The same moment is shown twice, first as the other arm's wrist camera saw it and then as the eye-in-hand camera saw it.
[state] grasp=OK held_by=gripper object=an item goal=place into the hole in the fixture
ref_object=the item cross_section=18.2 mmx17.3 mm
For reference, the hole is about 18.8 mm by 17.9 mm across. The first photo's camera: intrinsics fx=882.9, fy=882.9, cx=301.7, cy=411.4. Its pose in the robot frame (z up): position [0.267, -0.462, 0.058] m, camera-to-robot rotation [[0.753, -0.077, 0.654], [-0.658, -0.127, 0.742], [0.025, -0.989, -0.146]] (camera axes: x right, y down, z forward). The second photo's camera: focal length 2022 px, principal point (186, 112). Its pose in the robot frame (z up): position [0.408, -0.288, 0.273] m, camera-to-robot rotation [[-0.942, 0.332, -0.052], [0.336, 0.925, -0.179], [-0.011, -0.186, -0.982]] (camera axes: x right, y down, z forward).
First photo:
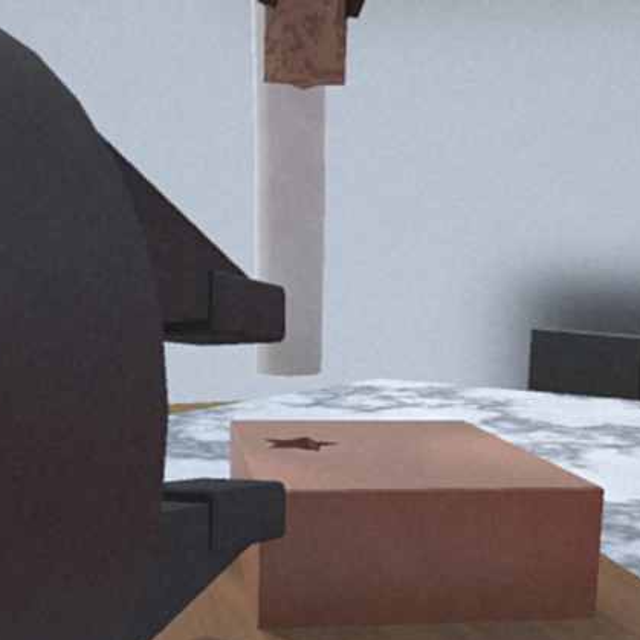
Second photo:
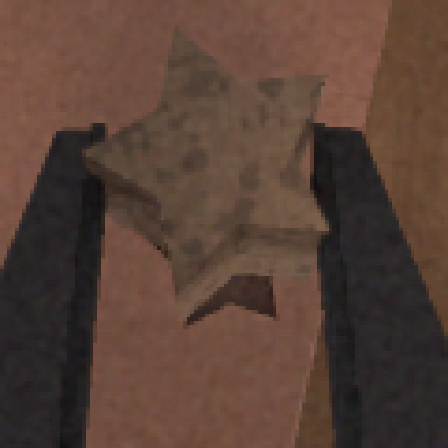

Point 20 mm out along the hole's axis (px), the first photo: (301, 355)
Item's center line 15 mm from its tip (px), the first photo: (307, 8)
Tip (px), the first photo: (305, 80)
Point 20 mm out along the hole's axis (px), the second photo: (227, 240)
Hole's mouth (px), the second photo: (225, 260)
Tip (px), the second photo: (216, 215)
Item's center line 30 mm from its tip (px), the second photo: (217, 158)

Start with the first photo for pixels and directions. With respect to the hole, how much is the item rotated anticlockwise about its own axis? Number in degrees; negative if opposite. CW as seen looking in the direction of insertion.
13.2
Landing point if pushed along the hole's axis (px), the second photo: (214, 302)
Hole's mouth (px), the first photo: (299, 443)

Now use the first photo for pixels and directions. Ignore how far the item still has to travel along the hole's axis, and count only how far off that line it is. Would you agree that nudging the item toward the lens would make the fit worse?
No

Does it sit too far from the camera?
Yes.
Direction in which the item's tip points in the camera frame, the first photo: [-0.03, 0.99, 0.15]
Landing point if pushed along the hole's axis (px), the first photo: (296, 439)
